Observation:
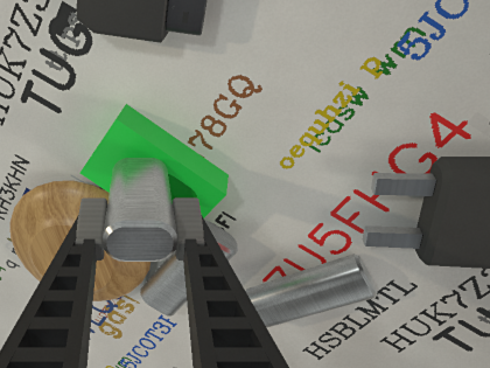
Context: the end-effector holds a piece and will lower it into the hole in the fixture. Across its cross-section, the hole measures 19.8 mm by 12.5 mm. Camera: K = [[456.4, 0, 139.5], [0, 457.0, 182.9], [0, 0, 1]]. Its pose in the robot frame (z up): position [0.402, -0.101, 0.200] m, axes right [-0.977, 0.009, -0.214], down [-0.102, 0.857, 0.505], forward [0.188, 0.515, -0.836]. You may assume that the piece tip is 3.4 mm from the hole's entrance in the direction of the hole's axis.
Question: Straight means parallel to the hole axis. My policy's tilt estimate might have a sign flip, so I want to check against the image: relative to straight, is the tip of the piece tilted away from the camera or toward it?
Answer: The tip is tilted away from the camera.

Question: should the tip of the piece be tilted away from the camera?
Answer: no

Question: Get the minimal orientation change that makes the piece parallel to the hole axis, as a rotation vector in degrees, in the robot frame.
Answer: [-8, 12, 0]

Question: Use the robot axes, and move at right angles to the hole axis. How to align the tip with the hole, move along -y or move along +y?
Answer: +y

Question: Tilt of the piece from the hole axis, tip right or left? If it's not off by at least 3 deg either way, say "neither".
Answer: left

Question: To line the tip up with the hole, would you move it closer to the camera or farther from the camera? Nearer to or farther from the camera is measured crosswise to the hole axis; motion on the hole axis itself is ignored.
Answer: farther

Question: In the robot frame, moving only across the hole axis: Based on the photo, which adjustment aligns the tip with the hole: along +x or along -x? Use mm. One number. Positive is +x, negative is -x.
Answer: -11.3

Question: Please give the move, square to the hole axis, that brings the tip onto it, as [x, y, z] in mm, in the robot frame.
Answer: [-11.3, 9.4, 0.0]

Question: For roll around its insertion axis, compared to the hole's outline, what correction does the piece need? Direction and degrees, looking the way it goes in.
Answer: Clockwise 33°

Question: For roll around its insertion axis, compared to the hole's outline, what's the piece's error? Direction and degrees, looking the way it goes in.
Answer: Counterclockwise 33°

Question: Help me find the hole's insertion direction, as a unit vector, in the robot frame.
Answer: [0.00, 0.00, -1.00]
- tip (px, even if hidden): [139, 172]
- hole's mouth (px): [172, 193]
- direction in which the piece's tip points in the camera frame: [0.00, -0.40, 0.92]
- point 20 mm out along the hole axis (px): [163, 225]
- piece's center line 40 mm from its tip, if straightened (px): [109, 242]
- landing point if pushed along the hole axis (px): [142, 168]
